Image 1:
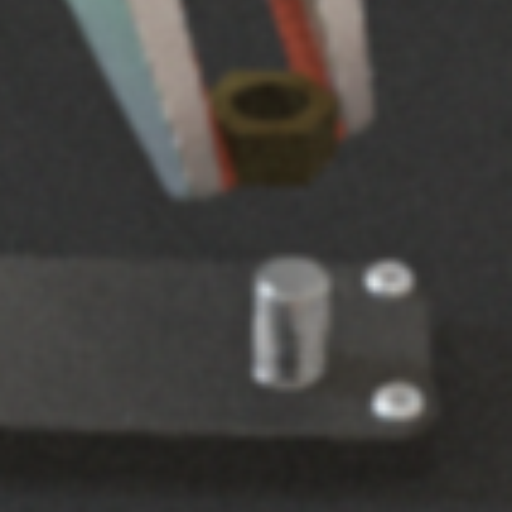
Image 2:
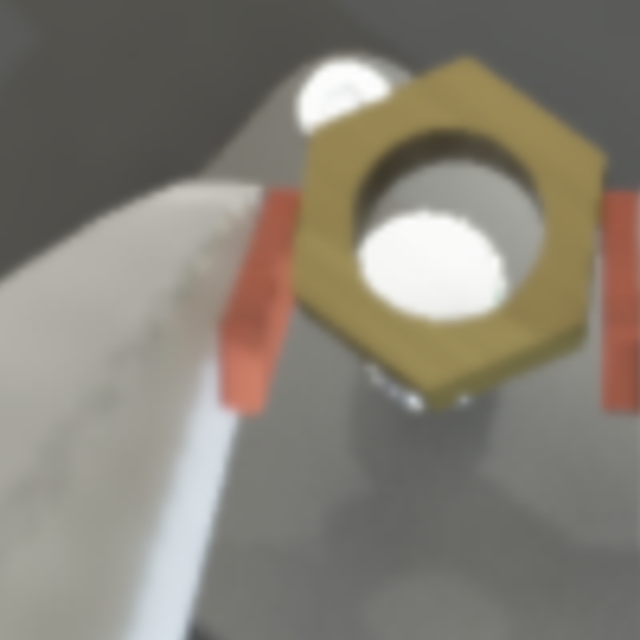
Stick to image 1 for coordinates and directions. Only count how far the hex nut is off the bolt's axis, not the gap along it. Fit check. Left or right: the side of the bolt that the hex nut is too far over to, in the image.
Left
